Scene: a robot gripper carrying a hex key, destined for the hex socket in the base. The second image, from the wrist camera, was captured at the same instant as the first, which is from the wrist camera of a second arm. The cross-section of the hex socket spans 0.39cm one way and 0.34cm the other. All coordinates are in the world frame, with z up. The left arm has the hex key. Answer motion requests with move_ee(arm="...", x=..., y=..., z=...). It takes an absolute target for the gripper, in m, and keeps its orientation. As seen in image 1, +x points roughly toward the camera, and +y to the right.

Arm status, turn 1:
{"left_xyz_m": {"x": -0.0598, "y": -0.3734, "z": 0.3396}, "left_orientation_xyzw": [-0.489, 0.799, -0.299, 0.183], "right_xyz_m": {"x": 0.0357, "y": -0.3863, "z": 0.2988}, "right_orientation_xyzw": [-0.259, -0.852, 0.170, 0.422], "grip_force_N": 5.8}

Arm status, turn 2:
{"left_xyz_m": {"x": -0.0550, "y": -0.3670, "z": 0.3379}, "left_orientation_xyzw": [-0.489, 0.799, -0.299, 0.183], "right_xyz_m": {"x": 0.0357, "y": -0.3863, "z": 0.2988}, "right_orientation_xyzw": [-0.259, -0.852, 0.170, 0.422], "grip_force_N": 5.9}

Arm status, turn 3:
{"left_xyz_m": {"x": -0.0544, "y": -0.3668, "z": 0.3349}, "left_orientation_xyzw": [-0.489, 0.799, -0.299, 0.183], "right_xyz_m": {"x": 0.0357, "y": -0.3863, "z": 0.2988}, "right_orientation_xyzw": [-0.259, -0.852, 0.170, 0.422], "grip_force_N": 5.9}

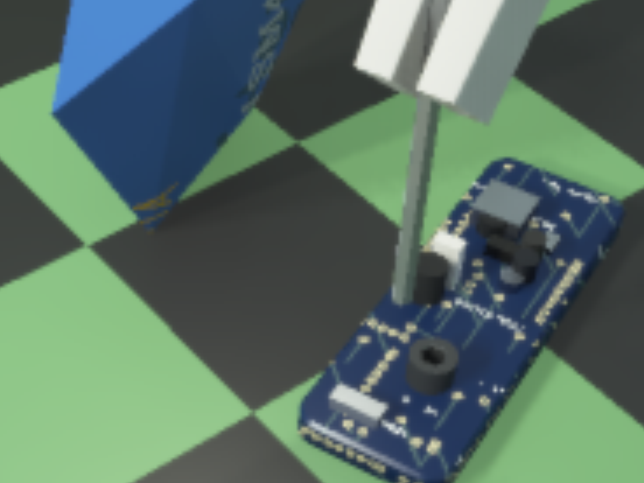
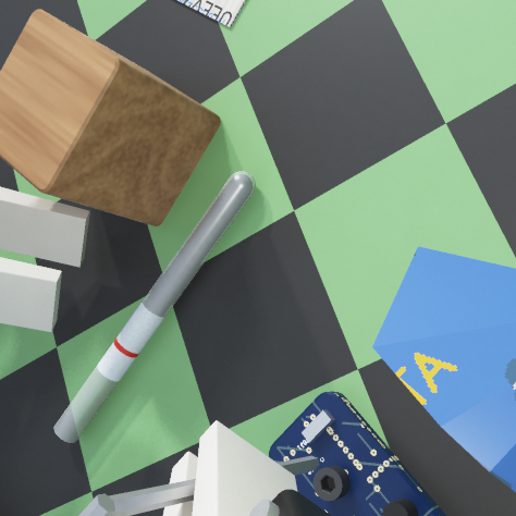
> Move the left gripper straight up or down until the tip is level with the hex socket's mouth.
move_ee(arm="left", x=-0.0544, y=-0.3668, z=0.3234)

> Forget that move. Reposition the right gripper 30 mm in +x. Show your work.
Now at {"x": 0.0357, "y": -0.3863, "z": 0.2988}
Move by {"x": 0.0300, "y": 0.0000, "z": 0.0000}
x: 0.0357 + 0.0300 = 0.0657
y: -0.3863 + 0.0000 = -0.3863
z: 0.2988 + 0.0000 = 0.2988
So: move_ee(arm="right", x=0.0657, y=-0.3863, z=0.2988)
